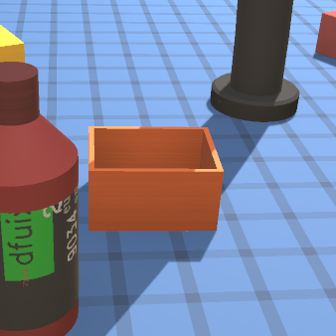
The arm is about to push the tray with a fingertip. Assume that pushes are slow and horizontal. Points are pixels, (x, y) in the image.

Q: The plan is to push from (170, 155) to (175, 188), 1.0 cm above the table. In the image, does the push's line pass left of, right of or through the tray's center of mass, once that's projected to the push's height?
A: Right of it

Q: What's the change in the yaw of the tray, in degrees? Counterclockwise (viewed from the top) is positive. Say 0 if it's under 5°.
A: -27
